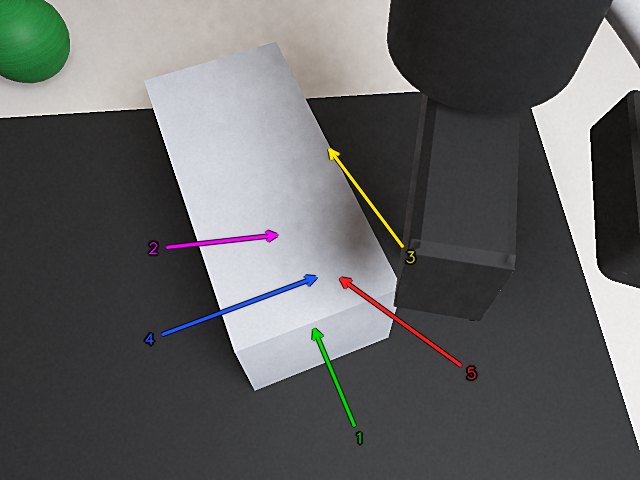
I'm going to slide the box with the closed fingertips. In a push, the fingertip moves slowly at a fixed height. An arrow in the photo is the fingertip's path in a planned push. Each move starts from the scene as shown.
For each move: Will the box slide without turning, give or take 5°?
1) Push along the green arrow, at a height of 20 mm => Yes
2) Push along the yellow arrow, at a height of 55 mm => Yes
